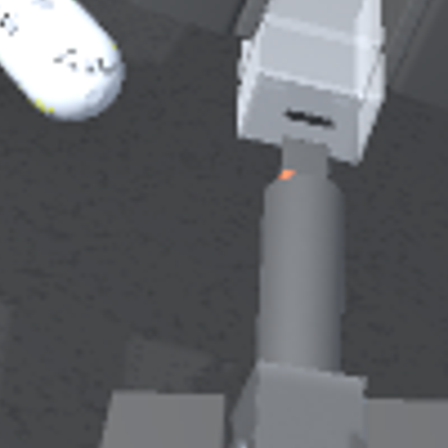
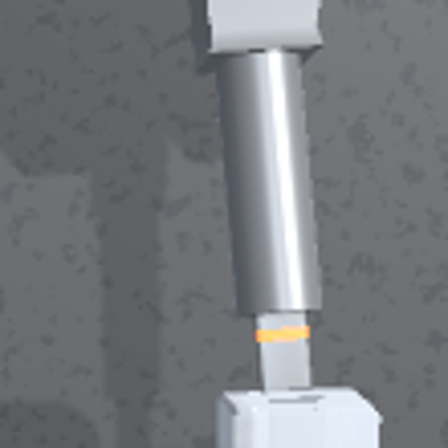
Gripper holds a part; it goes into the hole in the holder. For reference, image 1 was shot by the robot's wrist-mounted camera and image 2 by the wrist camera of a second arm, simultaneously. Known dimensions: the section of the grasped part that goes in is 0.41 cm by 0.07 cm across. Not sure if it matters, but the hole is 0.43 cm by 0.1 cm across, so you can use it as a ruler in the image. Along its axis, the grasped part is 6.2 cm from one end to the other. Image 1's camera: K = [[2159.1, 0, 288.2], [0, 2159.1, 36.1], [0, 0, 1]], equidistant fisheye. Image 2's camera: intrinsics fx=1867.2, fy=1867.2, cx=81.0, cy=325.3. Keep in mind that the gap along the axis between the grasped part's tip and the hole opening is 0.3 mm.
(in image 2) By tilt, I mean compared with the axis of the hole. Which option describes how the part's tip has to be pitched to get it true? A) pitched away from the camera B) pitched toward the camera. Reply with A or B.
A

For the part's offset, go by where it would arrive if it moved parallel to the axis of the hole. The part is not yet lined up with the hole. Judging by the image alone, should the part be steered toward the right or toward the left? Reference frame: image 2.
Toward the right

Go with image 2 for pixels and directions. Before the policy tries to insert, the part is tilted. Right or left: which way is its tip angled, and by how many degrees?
Right, 5.6 degrees

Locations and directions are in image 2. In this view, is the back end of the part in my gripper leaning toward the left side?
Yes

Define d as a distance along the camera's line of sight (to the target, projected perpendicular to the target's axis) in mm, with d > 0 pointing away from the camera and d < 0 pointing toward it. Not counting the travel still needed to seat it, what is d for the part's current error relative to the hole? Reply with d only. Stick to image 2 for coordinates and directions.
2.2

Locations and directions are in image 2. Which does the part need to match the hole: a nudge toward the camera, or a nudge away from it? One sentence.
It needs a nudge toward the camera.
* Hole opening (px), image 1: (309, 119)
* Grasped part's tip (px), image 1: (305, 143)
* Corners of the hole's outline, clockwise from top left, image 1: (287, 109), (335, 120), (331, 129), (284, 117)
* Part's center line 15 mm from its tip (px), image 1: (301, 286)
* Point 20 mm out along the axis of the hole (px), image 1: (307, 273)
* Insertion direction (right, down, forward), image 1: [0.02, -0.57, 0.82]
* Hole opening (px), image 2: (296, 399)
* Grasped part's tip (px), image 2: (286, 390)
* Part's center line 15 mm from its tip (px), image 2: (268, 197)
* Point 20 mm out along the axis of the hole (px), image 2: (298, 135)
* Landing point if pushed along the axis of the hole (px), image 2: (286, 393)
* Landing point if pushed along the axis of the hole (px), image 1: (305, 141)
